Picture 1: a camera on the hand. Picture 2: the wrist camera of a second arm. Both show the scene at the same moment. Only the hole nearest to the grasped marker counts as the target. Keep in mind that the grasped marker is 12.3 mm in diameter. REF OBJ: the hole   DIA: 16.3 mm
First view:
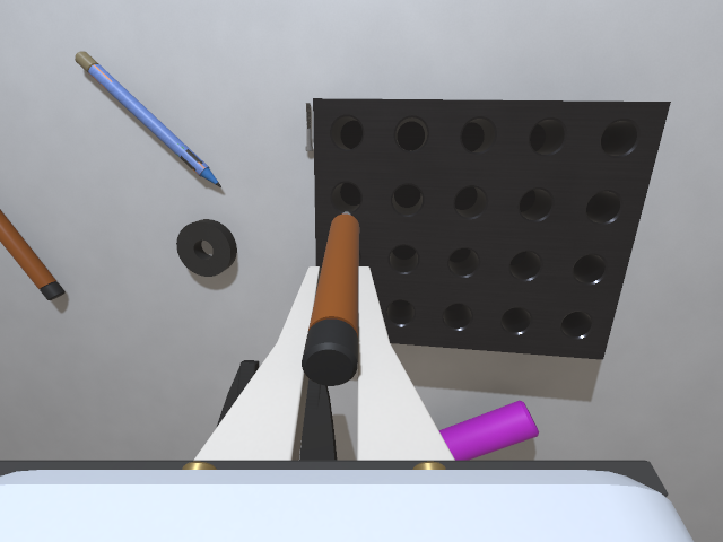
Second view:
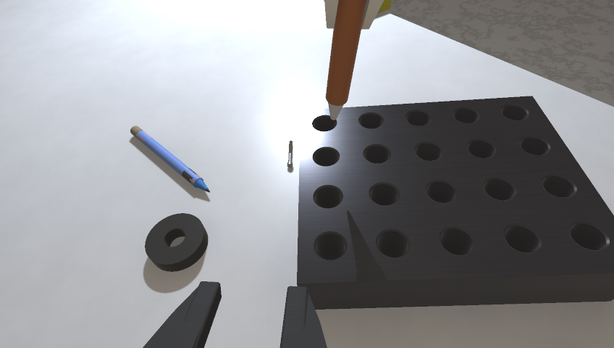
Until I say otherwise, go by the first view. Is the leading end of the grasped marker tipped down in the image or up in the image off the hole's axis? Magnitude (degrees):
Up, 9 deg

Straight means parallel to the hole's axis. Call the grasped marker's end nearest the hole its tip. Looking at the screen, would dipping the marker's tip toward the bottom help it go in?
Yes

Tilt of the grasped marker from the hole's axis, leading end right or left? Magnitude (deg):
Left, 7 deg

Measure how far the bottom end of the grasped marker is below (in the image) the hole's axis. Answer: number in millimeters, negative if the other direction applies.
2.6

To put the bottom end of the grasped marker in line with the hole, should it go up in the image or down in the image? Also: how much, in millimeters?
Up, 2.6 mm
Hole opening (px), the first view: [346, 198]
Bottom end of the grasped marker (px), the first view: [346, 211]
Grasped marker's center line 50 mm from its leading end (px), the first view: [342, 255]
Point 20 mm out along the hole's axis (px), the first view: [340, 202]
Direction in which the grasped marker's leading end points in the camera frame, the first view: [0.00, -0.46, 0.89]
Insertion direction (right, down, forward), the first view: [0.12, -0.31, 0.94]
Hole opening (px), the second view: [326, 156]
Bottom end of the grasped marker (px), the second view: [332, 123]
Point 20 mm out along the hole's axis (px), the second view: [324, 134]
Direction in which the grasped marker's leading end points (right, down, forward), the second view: [-0.04, 0.54, 0.84]
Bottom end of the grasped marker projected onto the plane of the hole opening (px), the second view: [333, 158]
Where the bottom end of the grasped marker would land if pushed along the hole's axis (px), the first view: [355, 202]

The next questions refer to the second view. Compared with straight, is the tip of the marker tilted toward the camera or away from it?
The tip is tilted 9° away from the camera.

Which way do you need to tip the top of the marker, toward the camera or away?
away
